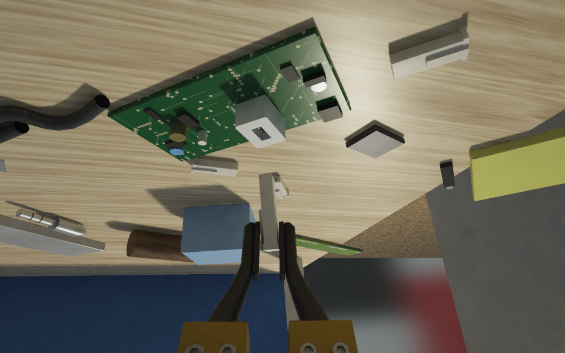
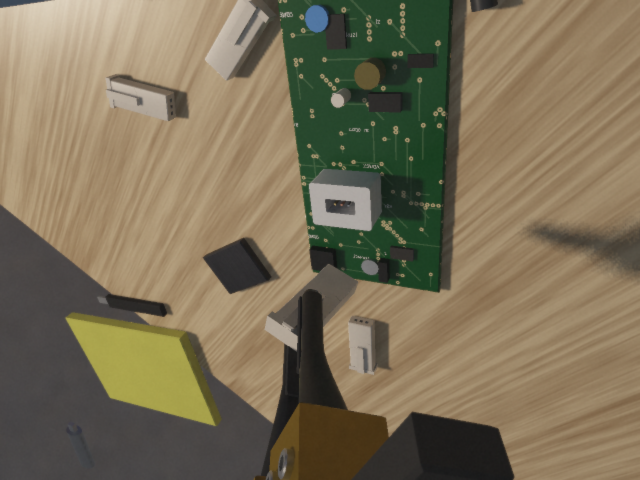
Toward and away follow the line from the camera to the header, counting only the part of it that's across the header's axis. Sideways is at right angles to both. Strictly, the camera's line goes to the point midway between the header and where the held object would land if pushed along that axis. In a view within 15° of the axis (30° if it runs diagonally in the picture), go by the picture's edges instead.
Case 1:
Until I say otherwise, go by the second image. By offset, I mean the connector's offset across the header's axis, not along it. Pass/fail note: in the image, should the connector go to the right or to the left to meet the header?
To the left
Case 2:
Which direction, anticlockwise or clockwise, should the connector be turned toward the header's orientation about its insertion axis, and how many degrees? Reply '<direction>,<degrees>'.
anticlockwise,19
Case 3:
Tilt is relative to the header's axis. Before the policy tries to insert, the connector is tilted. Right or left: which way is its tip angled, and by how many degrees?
Right, 9 degrees
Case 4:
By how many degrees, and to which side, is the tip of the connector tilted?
9° to the right
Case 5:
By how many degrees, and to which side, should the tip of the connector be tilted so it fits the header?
9° to the left
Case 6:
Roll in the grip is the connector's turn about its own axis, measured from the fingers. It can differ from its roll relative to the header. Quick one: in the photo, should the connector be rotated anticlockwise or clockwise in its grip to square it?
It should be rotated clockwise in its grip.
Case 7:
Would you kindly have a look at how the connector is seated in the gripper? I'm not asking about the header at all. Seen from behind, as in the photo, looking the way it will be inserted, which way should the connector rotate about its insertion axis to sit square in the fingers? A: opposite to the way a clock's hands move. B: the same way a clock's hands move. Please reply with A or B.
B
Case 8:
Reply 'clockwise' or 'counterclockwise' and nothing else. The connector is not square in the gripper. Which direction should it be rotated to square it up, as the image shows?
clockwise
